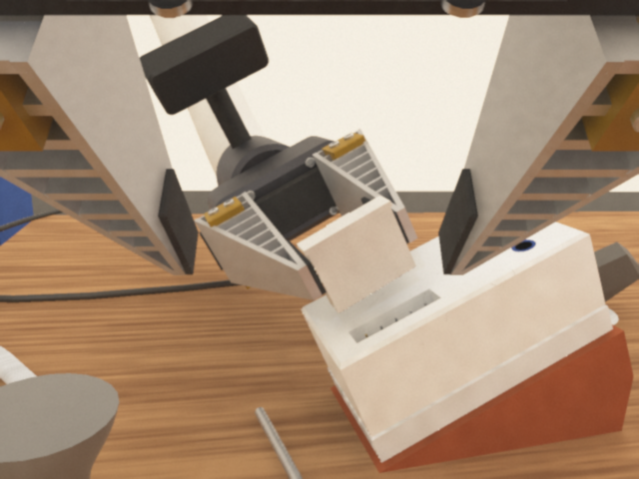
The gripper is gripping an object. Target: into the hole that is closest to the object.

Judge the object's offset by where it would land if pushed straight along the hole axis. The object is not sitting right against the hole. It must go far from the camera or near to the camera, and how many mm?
Near to the camera, by 10.8 mm.

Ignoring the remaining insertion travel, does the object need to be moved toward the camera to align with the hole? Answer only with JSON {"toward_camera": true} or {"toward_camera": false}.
{"toward_camera": true}

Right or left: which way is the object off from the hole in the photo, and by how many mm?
Left, 3.0 mm

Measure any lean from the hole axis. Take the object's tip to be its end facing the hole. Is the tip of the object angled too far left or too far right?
Too far right

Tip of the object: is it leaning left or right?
Right.

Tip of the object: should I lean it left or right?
Left.
